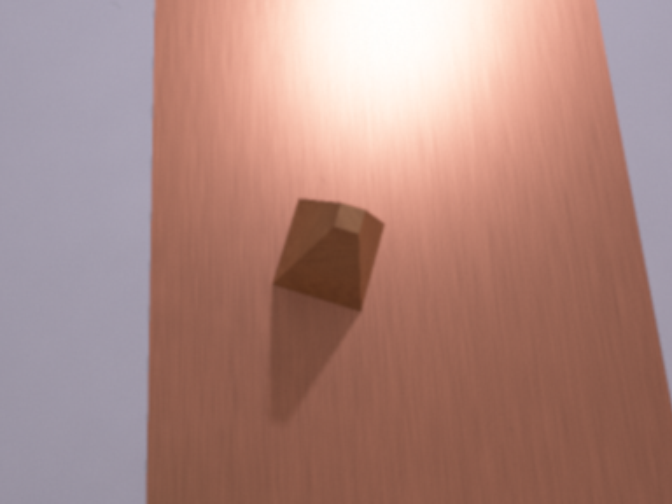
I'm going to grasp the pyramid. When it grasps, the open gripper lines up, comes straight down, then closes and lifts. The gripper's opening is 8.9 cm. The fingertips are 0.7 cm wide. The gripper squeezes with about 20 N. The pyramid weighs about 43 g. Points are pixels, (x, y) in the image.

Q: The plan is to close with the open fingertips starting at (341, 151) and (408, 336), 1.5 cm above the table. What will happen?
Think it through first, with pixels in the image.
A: Way in: clear.
The fingers overlap it by 3.5 cm from their tips.
They meet a corner or a slope.
That's too steep for friction to hold.
Answer: It slips out as the fingers close.
